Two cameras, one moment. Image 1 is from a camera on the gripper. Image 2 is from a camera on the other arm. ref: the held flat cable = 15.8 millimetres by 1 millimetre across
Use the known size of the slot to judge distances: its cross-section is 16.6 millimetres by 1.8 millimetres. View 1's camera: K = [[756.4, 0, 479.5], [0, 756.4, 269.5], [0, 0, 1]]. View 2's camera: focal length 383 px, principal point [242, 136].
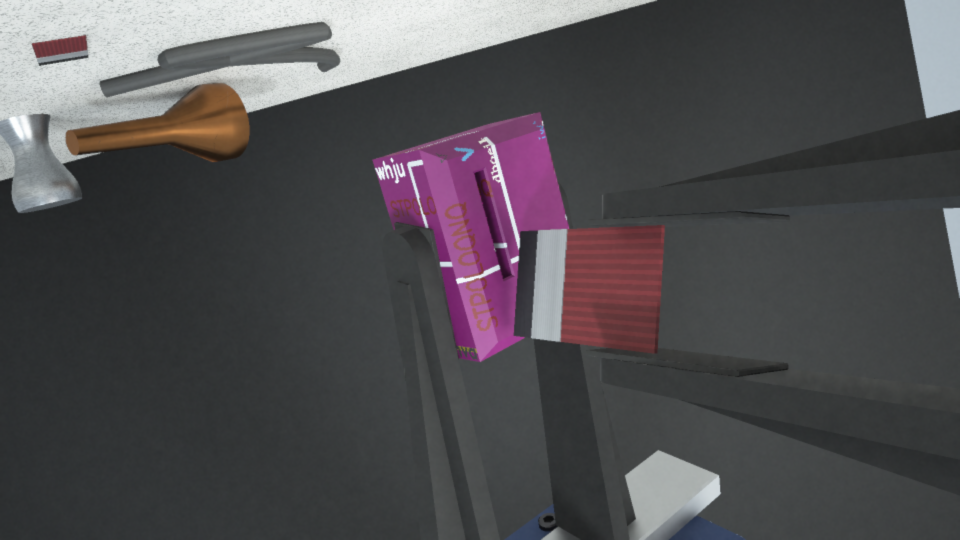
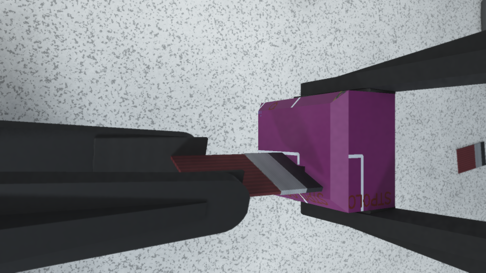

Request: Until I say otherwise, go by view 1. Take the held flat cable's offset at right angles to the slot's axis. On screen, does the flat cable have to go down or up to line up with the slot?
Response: Up
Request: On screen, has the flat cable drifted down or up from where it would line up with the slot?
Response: Down
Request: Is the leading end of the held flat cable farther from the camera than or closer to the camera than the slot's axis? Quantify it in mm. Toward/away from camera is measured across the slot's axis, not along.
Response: Farther, 3 mm
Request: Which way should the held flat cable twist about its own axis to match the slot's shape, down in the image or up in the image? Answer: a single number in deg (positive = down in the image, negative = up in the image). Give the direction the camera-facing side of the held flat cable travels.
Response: 24
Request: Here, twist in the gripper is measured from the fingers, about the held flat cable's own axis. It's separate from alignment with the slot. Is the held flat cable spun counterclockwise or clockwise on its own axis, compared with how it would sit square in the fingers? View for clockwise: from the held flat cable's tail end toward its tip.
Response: Clockwise
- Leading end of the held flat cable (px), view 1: [519, 283]
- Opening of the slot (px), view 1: [494, 224]
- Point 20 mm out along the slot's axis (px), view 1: [591, 219]
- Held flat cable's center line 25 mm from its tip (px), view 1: [649, 288]
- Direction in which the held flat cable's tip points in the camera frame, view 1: [-0.60, -0.01, 0.80]
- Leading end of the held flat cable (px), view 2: [300, 170]
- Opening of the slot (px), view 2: [282, 167]
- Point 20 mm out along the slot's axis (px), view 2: [205, 171]
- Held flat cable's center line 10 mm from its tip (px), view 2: [260, 172]
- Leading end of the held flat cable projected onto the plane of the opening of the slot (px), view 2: [307, 170]
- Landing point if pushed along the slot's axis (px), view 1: [511, 283]
